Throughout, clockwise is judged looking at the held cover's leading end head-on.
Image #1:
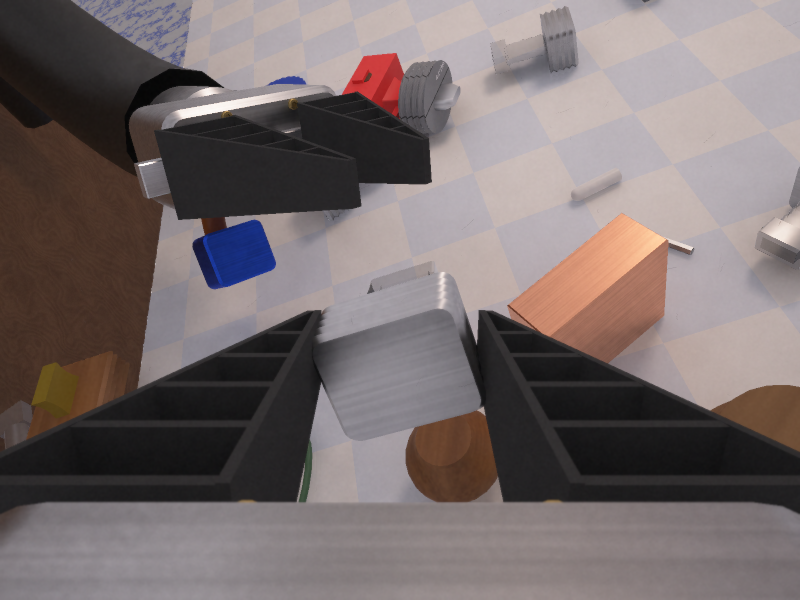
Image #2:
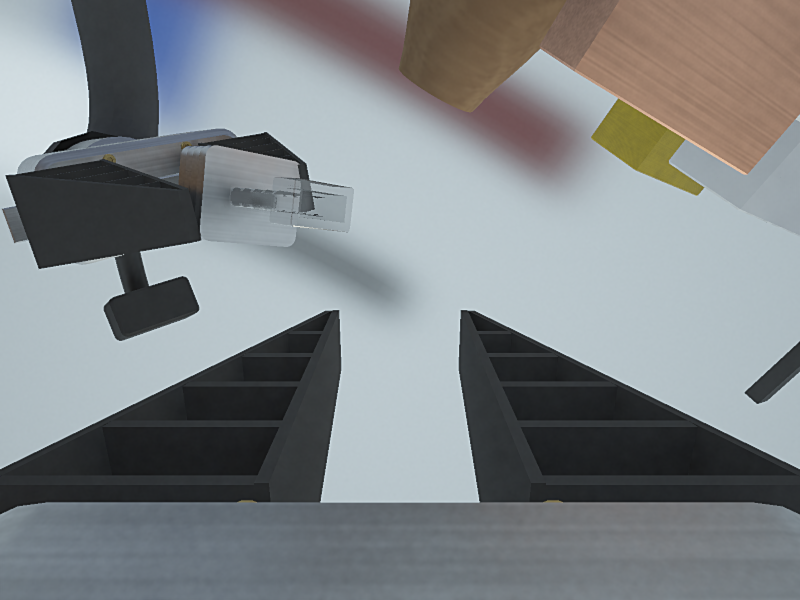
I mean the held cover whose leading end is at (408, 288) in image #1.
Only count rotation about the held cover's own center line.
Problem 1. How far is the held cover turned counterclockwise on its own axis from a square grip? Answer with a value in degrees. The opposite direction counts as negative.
-19
